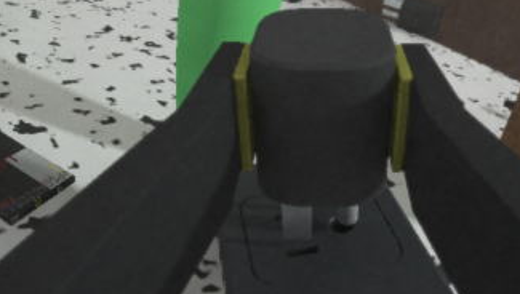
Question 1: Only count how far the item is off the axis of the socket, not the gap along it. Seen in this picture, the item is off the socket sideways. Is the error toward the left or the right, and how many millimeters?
Toward the right, 1.0 mm
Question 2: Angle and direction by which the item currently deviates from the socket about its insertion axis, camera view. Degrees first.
15° clockwise
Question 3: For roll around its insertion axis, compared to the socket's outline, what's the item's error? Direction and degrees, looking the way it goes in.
Clockwise 15°
